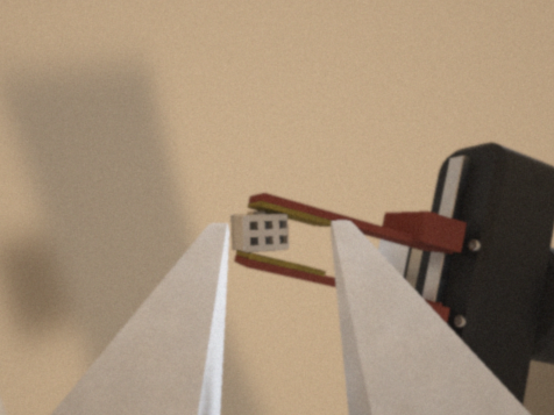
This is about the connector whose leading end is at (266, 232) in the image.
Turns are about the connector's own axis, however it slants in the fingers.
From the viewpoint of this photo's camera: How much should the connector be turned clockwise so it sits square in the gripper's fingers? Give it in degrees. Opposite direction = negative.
17
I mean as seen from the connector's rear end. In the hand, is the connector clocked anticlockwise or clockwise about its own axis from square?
Clockwise
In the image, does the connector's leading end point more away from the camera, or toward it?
Toward
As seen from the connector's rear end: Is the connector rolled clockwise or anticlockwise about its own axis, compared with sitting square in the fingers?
Clockwise
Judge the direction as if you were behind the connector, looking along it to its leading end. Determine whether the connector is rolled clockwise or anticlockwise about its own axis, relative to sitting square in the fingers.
Clockwise
